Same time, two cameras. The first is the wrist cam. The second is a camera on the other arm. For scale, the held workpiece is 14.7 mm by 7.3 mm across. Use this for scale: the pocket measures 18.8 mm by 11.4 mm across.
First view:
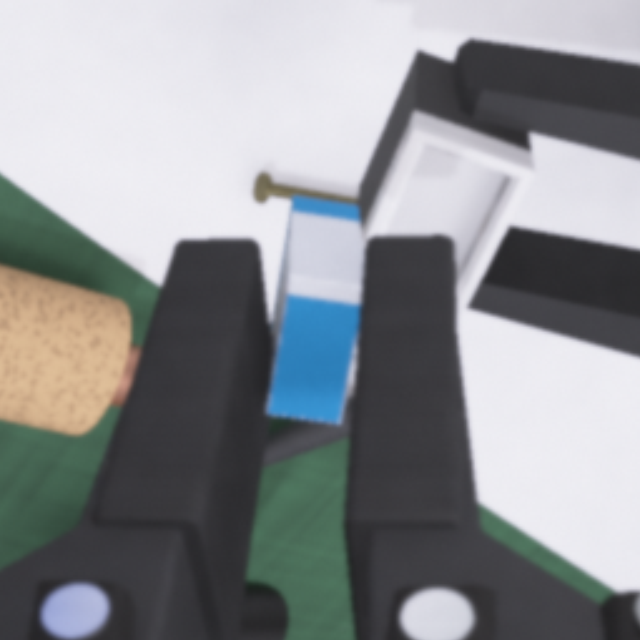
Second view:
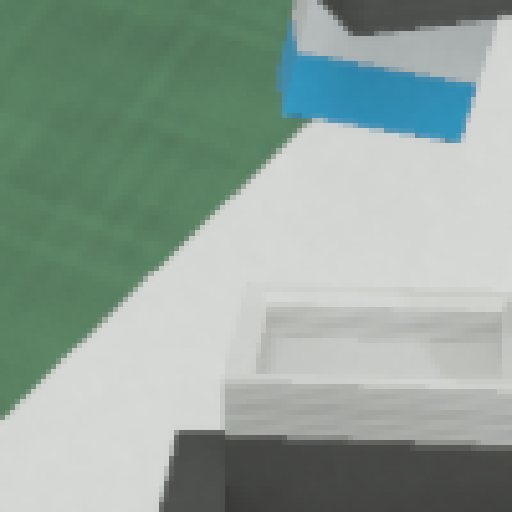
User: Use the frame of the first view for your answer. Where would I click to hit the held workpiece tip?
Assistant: (314, 261)
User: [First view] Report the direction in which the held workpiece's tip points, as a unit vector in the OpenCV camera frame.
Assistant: [-0.10, -0.40, 0.91]
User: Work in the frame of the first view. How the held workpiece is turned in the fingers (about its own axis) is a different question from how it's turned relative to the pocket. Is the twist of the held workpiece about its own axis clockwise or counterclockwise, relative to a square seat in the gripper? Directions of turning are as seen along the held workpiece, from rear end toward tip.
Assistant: Clockwise
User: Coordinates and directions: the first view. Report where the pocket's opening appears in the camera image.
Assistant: (439, 226)
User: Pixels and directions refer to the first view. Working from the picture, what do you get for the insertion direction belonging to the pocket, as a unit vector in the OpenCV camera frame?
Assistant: [0.00, -0.58, 0.81]
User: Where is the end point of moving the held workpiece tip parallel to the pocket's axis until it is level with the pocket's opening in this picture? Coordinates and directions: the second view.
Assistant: (367, 249)
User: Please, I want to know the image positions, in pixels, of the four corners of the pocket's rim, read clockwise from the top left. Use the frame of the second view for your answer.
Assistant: (268, 295), (500, 303), (500, 376), (252, 367)
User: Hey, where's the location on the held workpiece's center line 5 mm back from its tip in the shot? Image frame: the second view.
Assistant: (382, 55)
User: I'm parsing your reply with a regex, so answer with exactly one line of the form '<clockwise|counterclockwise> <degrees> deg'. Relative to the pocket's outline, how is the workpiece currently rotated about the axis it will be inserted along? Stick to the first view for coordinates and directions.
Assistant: counterclockwise 9 deg
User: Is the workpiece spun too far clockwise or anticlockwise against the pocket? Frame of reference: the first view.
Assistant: anticlockwise
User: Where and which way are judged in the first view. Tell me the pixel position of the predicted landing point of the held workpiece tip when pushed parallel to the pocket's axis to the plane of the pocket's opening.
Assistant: (323, 202)
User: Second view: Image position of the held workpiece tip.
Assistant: (367, 110)
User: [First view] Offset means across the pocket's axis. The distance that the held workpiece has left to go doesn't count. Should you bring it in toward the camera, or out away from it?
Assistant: Out away from it
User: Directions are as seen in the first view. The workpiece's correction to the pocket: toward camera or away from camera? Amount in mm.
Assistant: Away from camera, 2.3 mm.
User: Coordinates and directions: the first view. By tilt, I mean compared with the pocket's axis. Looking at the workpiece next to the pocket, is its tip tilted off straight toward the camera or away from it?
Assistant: Its tip is tilted off away from the camera.
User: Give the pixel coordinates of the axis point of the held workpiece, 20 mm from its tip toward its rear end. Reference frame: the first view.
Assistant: (315, 338)
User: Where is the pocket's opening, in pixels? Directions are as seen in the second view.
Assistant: (380, 334)
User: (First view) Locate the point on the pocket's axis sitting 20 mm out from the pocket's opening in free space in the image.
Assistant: (439, 326)
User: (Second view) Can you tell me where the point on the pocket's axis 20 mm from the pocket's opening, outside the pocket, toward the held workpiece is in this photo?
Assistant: (382, 96)
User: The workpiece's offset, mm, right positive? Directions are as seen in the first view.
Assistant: -14.3 mm
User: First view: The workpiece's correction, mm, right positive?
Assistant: 14.3 mm
